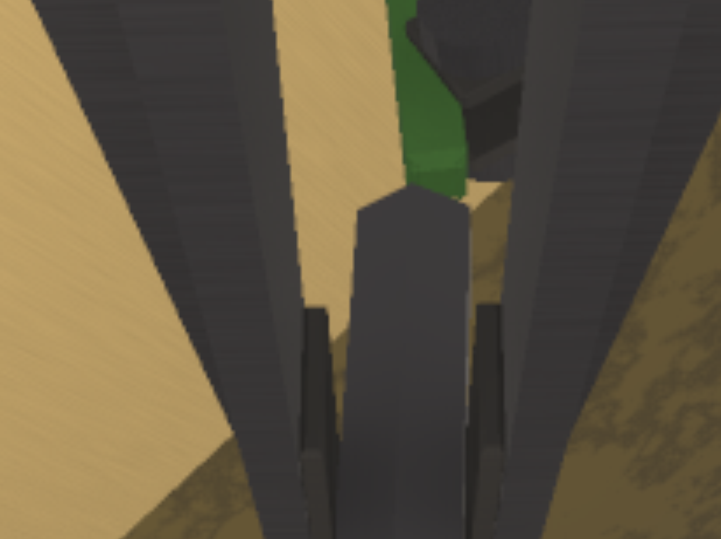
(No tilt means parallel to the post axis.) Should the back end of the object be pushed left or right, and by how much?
Right, 7°

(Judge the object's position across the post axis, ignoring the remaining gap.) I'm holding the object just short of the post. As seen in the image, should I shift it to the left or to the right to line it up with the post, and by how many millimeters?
To the right, 2.8 mm

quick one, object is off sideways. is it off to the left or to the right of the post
to the left

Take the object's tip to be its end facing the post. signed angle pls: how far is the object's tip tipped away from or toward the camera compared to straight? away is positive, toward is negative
-2°

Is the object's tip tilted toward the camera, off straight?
Yes.
